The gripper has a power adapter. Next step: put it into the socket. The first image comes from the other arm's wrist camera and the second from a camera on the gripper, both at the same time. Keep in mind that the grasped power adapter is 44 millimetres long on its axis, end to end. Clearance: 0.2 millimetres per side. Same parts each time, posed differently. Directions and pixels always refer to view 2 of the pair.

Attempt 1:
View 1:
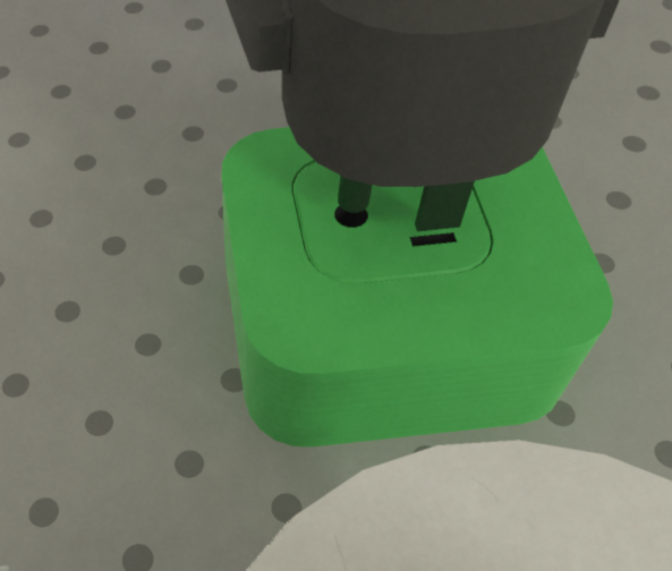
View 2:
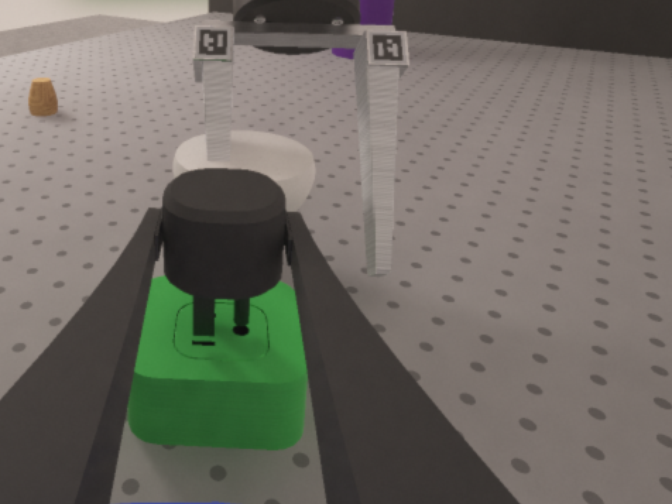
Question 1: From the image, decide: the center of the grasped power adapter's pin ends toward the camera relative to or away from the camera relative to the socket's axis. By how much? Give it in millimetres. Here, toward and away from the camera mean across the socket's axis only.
0.0 mm
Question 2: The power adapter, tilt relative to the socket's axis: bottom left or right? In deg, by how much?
0.0 degrees
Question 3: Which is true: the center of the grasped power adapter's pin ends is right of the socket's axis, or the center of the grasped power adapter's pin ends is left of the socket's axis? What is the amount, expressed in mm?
0.0 mm
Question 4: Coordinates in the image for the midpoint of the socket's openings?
(221, 329)
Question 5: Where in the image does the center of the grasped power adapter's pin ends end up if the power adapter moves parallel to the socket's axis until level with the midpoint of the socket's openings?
(221, 329)

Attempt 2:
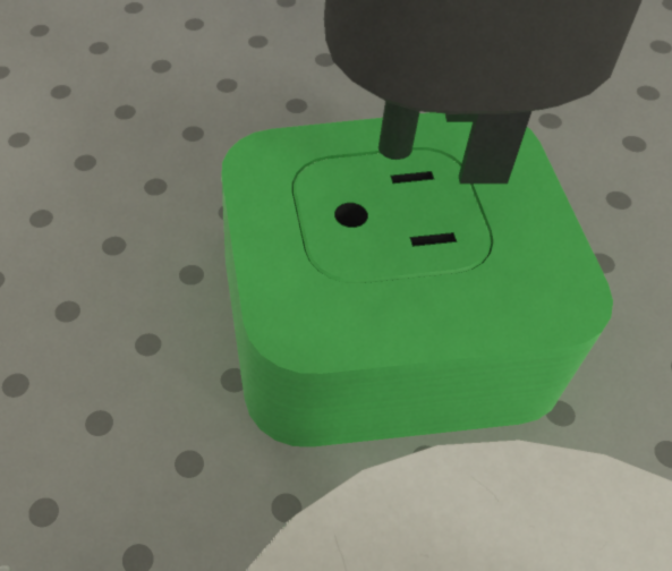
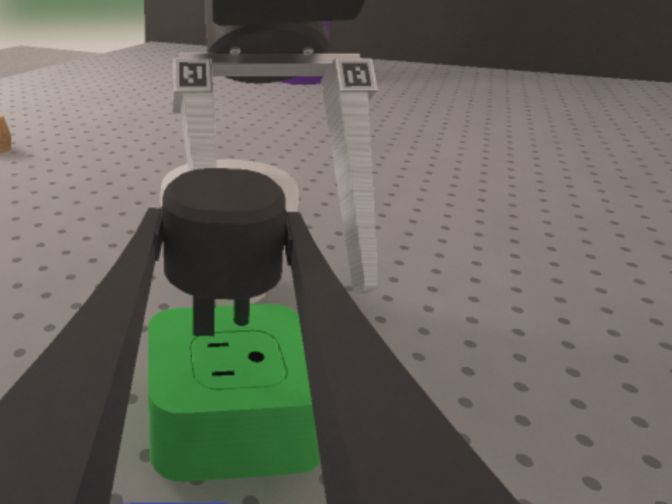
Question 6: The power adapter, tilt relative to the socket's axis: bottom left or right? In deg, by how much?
0.3 degrees left
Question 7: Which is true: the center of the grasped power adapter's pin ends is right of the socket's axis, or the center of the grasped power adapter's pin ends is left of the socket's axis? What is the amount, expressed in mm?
4.9 mm left
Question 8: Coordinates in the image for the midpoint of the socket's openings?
(237, 357)
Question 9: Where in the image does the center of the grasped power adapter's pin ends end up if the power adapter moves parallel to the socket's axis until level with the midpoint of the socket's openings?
(221, 357)

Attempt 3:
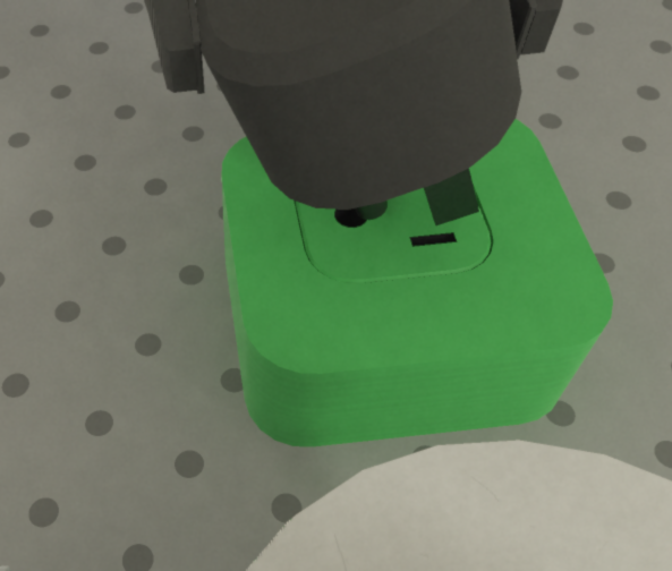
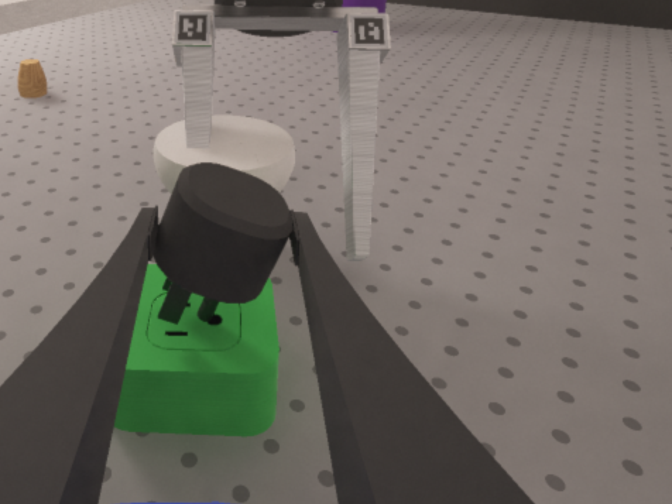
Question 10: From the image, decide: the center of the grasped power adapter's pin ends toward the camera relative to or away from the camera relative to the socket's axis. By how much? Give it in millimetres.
0.2 mm away
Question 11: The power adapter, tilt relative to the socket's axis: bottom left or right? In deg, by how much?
20.5 degrees left
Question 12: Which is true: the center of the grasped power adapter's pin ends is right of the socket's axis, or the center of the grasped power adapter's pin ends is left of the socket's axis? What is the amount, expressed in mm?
2.9 mm left
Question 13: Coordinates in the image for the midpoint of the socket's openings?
(194, 319)
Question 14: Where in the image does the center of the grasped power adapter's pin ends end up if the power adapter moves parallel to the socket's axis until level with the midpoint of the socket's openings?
(185, 318)

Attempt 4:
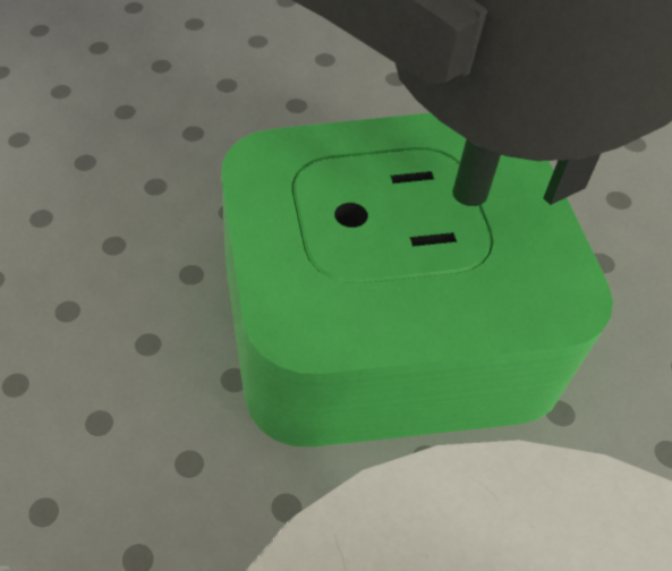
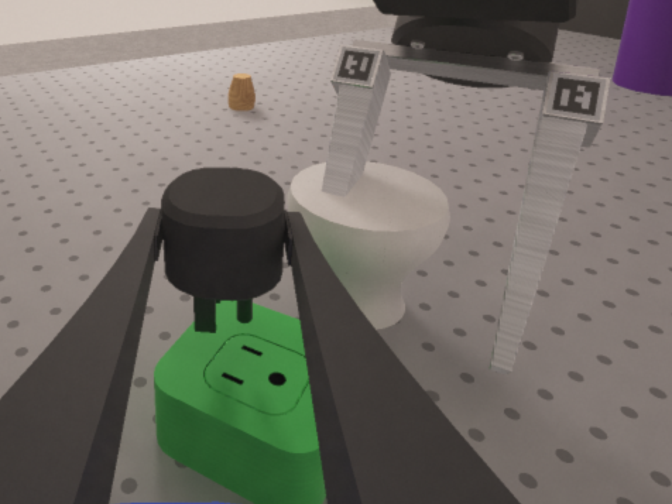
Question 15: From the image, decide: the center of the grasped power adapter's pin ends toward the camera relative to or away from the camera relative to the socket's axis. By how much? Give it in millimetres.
10.2 mm away
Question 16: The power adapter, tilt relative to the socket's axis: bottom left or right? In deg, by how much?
1.1 degrees right
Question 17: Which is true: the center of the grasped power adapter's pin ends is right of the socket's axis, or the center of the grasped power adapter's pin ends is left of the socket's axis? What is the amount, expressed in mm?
10.2 mm left
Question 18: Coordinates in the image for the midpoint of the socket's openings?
(258, 370)
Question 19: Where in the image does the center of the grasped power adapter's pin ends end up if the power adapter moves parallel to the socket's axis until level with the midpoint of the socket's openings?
(224, 343)

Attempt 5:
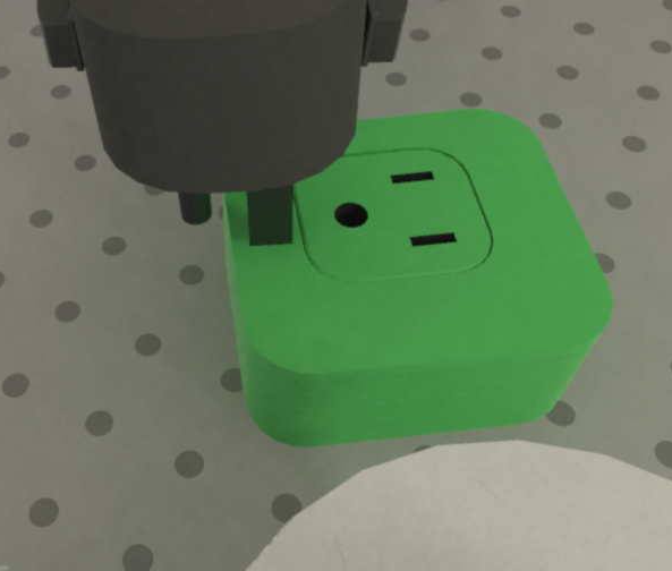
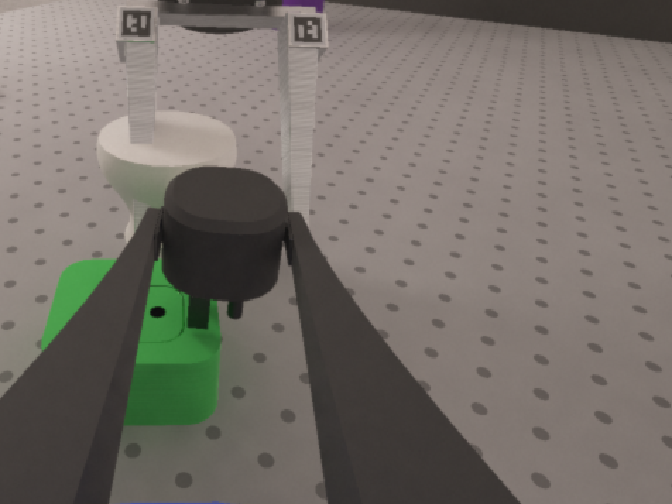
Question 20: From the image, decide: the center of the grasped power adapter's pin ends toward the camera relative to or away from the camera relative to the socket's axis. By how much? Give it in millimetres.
1.3 mm toward
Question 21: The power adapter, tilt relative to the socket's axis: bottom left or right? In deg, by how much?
1.6 degrees left
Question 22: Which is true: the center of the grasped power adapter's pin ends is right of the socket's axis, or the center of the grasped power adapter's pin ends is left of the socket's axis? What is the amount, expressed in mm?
23.5 mm right
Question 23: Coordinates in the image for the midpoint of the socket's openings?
(138, 312)
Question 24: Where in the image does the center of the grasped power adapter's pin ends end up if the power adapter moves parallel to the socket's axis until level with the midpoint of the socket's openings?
(215, 315)

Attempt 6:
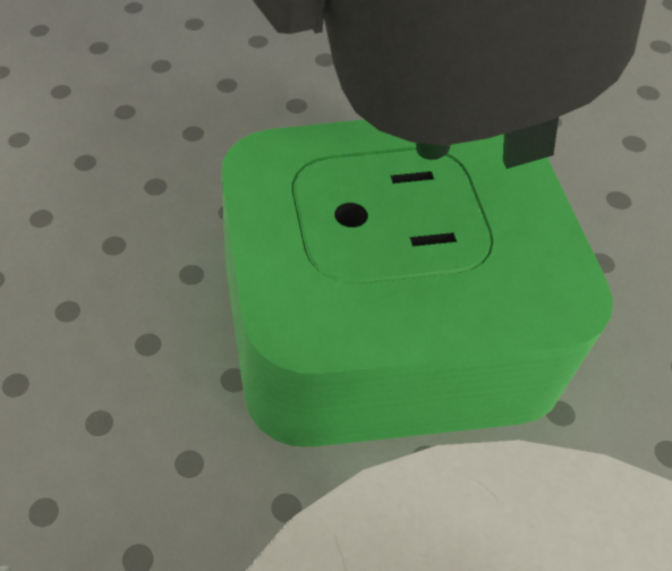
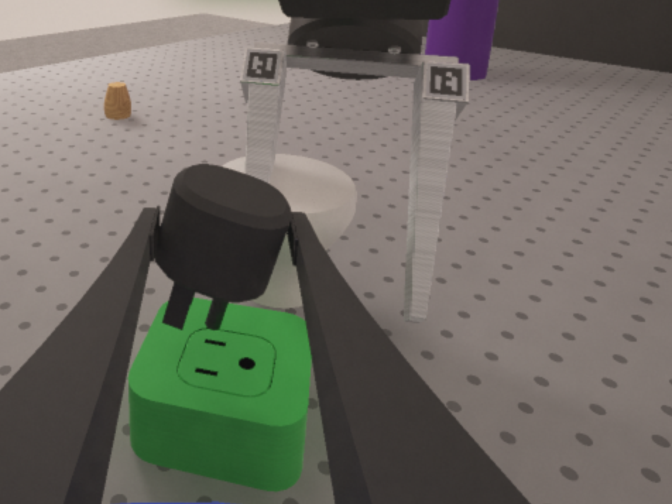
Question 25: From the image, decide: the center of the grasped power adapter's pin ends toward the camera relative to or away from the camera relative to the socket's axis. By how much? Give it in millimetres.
1.2 mm away
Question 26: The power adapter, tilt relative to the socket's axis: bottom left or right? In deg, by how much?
14.6 degrees left
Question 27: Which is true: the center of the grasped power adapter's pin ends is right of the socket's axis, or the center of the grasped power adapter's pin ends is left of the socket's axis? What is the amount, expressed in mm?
10.5 mm left
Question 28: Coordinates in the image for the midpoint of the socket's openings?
(227, 359)
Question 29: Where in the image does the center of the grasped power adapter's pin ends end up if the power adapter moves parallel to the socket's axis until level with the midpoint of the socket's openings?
(192, 355)
